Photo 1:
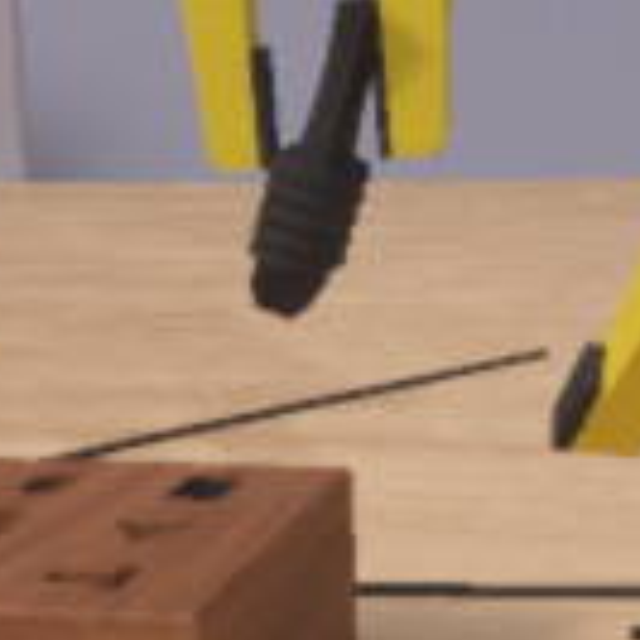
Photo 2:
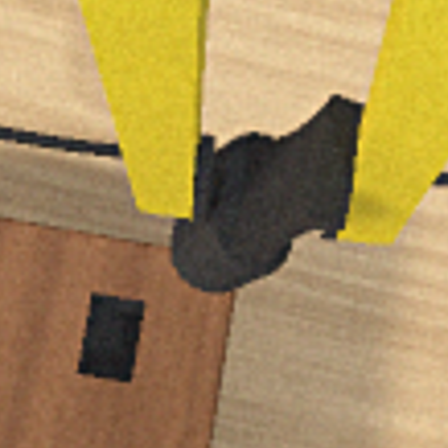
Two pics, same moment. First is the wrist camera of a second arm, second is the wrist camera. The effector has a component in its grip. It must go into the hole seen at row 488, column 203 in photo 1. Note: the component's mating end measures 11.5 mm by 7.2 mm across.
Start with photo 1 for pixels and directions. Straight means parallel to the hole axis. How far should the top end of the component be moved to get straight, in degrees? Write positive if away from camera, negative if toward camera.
+9°

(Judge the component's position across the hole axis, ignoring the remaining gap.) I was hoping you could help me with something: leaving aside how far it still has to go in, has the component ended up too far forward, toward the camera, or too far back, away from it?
back

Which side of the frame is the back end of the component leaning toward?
Right

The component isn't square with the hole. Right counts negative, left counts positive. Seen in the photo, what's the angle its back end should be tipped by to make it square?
17°

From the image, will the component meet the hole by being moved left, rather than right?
Yes
